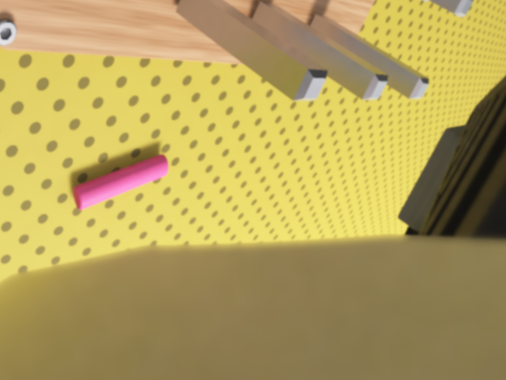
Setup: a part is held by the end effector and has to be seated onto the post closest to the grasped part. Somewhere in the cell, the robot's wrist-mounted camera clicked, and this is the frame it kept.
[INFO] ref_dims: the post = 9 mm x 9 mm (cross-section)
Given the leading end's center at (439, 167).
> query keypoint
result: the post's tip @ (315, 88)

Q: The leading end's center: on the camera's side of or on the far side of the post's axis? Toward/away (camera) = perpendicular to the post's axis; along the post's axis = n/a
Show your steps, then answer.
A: Leading end at (439, 167), post at (315, 88)
Gap along the axis ≈ 37.6 mm
Pushed straight on, it lands at (318, 86)
Its miss has a component of 1.6 px away from the camera
Scale that way ≈ 1.95 px/mm
Offset = 1.6 / 1.95 = 0.8 mm
Answer: Far side
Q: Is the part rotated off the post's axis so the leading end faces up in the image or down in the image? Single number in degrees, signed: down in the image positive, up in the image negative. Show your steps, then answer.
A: Leading end at (439, 167)
10 mm back along its center line: (475, 191)
If it were straight, that would be at (475, 191)
The difference has a component of 0.1 px up in the image
At about 4.46 px/mm, that's 0.1 / 4.46 = 0.0 mm
Its tail end leans asin(0.0 / 10) = 0° that way
Answer: 0
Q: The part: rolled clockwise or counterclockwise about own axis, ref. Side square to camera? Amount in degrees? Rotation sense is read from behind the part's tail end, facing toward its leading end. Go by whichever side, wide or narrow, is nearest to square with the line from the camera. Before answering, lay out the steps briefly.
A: Across its leading end, its midline runs from (416, 208) to (463, 124)
Square to the camera, that would run from (411, 209) to (467, 125)
So it's rolled about 18° counterclockwise
Answer: Counterclockwise, 18°
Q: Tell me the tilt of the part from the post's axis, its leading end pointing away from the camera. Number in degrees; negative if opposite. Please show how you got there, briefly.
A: Leading end at (439, 167)
10 mm back along its center line: (475, 191)
If it were straight, that would be at (475, 191)
The difference has a component of 0.0 px towards the camera
At about 0.68 px/mm, that's 0.0 / 0.68 = 0.0 mm
Its tail end leans asin(0.0 / 10) = 0° that way
Answer: 0
